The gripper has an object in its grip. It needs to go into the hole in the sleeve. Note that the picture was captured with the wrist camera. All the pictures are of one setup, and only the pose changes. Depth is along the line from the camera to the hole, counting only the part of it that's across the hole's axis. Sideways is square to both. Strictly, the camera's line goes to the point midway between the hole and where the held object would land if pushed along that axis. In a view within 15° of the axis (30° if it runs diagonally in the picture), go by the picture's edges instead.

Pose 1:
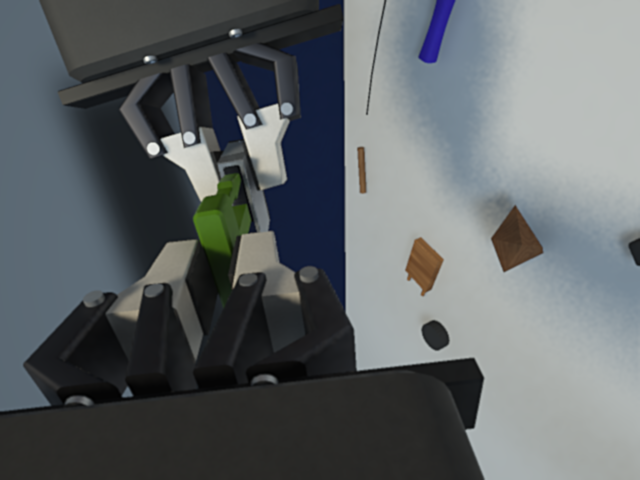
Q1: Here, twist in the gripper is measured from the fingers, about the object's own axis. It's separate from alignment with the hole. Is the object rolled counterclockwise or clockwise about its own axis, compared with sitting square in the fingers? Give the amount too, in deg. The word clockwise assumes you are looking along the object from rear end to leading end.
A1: 4 degrees counterclockwise
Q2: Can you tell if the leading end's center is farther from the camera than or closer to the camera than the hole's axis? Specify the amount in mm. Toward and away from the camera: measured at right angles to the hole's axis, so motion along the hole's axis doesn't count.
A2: 0.1 mm closer
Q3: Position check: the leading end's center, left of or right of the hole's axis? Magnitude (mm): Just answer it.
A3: 0.0 mm
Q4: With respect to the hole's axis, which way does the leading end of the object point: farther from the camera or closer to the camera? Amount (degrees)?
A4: 0 degrees
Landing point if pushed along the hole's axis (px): (242, 209)
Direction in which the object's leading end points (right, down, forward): [-0.05, -0.47, 0.88]
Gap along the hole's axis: 3.8 mm

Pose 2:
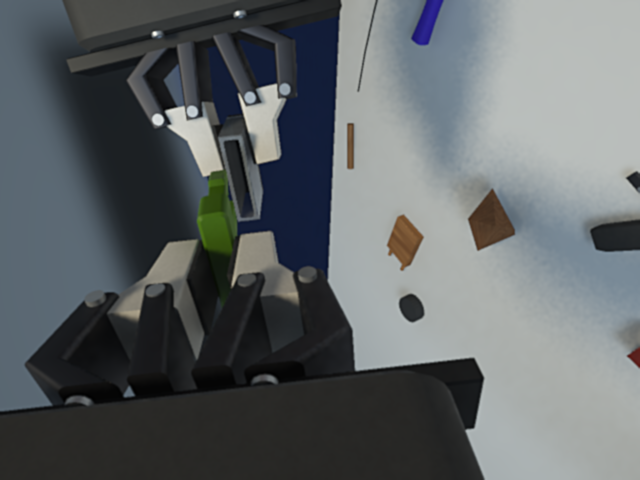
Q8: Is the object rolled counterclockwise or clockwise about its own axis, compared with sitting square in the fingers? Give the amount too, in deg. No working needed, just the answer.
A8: 0 degrees
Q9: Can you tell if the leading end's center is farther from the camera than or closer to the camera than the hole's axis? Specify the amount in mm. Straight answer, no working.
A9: 2.7 mm farther
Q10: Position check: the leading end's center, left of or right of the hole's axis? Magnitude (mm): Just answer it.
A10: 2.1 mm left
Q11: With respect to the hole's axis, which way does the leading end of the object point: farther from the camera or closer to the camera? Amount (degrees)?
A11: 3 degrees farther
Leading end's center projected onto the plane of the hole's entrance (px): (233, 184)
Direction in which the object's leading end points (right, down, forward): [-0.18, -0.51, 0.84]
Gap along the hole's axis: 23.3 mm

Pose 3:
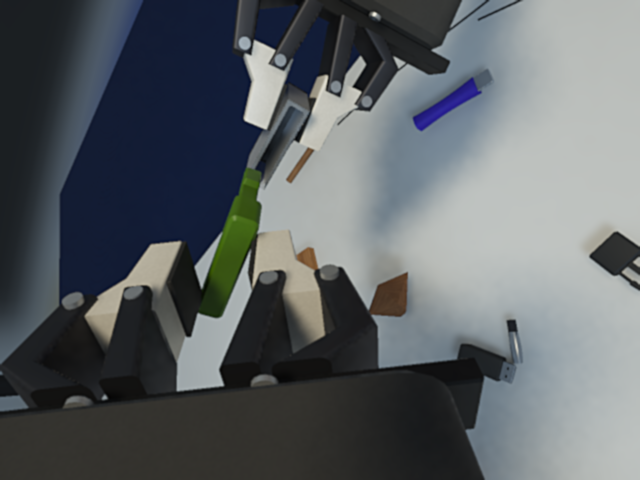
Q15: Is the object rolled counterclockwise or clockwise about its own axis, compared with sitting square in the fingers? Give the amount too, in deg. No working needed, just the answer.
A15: 29 degrees clockwise
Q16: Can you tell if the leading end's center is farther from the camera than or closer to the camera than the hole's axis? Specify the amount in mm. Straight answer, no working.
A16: 18.1 mm farther
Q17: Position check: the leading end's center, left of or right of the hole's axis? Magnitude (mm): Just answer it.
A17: 10.5 mm left
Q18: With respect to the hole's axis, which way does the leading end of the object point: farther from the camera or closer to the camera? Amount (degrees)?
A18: 1 degree closer
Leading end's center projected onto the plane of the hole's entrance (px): (246, 180)
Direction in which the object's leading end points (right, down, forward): [-0.05, -0.55, 0.84]
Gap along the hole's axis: 23.7 mm

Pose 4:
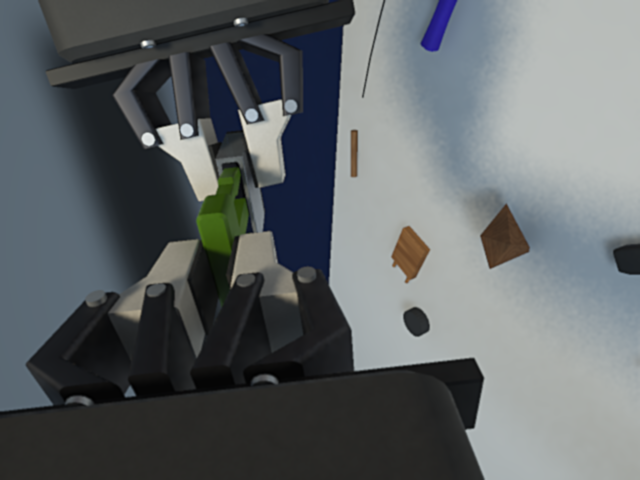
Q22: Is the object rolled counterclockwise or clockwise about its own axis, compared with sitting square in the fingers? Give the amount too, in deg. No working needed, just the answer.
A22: 0 degrees
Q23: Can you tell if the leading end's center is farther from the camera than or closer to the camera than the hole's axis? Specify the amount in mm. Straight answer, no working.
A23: 0.0 mm
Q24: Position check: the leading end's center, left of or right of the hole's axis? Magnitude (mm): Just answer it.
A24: 0.0 mm
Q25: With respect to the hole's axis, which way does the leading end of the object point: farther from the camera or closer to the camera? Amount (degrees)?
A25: 0 degrees
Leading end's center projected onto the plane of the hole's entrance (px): (239, 206)
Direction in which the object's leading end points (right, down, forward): [-0.07, -0.53, 0.84]
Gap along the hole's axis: 0.1 mm

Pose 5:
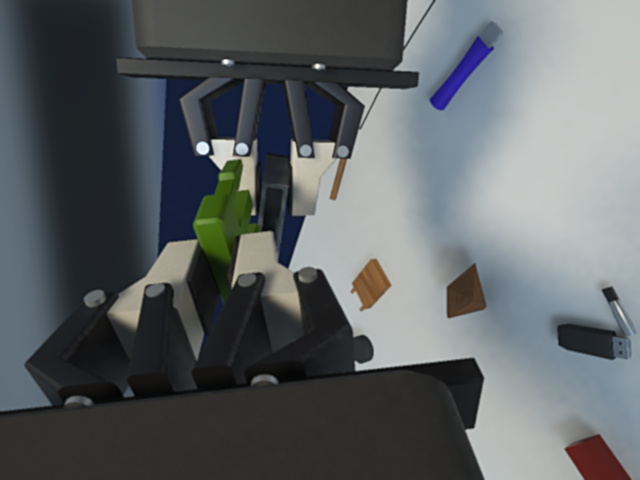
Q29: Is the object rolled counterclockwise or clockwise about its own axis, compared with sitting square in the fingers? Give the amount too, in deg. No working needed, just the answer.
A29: 2 degrees counterclockwise
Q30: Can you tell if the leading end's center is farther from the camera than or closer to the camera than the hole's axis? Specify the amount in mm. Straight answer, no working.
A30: 13.8 mm closer
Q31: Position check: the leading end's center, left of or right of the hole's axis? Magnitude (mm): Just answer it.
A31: 12.2 mm left
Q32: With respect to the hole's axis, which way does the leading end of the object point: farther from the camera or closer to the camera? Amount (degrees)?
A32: 6 degrees closer
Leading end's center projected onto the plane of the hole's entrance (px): (244, 195)
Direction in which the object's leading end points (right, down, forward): [-0.01, -0.62, 0.79]
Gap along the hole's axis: 1.9 mm

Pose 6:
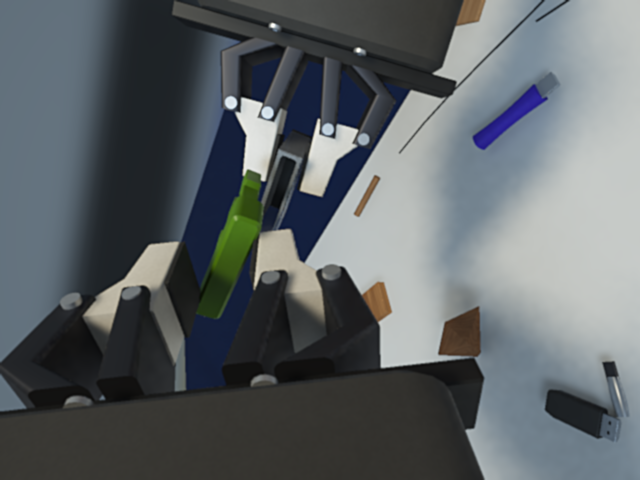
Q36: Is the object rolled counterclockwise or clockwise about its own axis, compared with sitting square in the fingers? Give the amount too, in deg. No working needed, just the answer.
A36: 31 degrees clockwise
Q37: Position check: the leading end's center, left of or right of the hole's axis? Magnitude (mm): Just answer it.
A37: 10.6 mm left
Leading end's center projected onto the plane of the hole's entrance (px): (247, 195)
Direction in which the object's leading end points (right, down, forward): [-0.07, -0.53, 0.84]
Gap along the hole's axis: 12.1 mm

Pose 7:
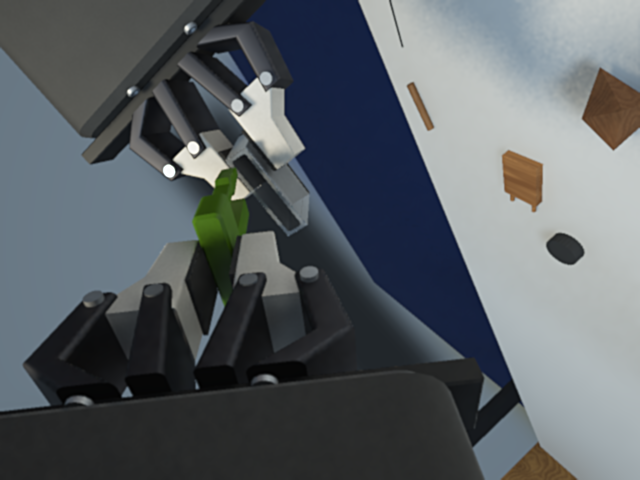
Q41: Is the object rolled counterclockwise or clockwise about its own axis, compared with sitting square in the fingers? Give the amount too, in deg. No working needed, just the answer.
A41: 4 degrees counterclockwise
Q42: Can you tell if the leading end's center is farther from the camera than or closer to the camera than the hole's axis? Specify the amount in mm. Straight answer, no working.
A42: 7.1 mm farther
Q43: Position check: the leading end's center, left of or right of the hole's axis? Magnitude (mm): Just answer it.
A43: 9.2 mm left
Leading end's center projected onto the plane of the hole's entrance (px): (241, 202)
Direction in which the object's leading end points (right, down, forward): [-0.07, -0.53, 0.84]
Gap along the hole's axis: 4.2 mm

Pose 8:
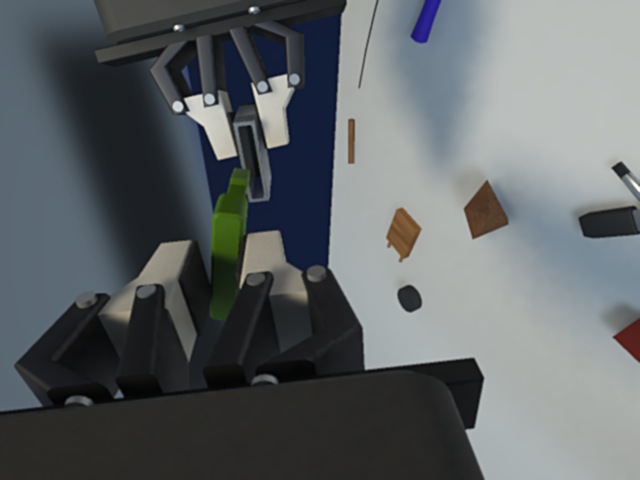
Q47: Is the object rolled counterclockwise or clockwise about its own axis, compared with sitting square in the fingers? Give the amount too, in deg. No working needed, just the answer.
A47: 14 degrees clockwise
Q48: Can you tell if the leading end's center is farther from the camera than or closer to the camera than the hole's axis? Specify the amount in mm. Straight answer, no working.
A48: 2.4 mm farther
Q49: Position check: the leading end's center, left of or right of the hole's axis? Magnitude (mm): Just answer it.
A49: 1.3 mm left
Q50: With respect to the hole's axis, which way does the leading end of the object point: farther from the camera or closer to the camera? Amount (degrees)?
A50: 1 degree farther
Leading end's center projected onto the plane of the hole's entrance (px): (248, 167)
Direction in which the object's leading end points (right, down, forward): [-0.06, -0.53, 0.85]
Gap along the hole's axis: 41.7 mm
